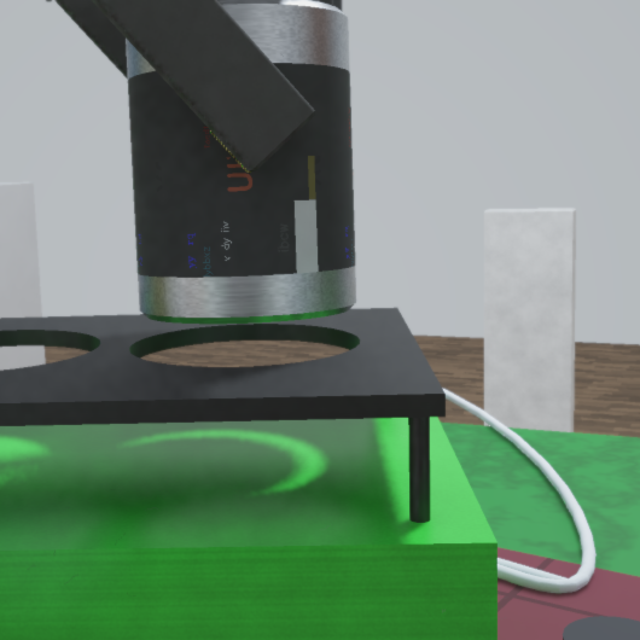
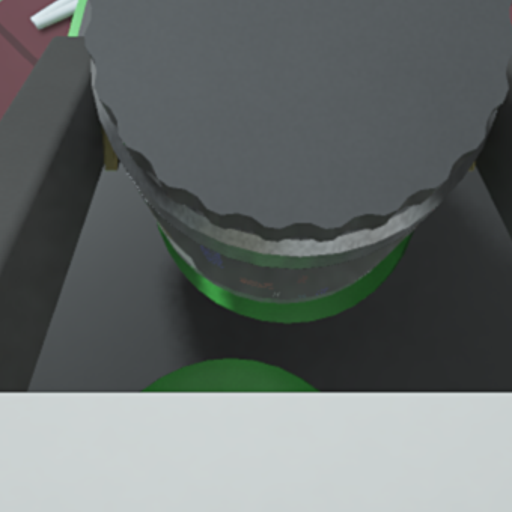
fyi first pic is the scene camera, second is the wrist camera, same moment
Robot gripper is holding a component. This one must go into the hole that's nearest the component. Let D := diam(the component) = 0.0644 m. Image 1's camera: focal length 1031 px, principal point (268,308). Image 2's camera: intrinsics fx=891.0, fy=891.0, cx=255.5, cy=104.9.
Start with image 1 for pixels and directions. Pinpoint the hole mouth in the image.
(244,343)
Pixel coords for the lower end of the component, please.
(248,311)
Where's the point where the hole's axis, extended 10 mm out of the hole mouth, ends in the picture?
(243,309)
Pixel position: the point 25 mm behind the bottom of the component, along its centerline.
(245,227)
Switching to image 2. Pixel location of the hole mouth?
(286,185)
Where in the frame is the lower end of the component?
(281,170)
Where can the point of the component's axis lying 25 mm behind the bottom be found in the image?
(284,144)
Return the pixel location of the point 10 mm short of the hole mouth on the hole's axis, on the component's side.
(289,176)
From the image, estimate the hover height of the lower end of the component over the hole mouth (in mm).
9.1
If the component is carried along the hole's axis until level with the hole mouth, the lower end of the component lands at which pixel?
(278,178)
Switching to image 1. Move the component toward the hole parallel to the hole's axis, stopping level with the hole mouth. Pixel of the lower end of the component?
(249,341)
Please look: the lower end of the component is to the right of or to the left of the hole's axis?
right
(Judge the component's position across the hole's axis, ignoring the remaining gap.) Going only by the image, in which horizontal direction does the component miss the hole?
Rightward
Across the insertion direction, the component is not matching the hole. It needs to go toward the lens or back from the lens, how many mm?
Toward the lens, 2.1 mm.
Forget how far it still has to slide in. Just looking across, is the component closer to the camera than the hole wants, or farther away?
farther away
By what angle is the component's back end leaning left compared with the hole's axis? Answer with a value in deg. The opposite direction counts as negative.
0
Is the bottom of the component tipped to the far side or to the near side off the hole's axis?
near side
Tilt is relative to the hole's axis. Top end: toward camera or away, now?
away
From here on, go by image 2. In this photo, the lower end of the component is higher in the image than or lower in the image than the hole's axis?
higher
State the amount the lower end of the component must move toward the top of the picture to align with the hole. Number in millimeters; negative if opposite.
-1.7
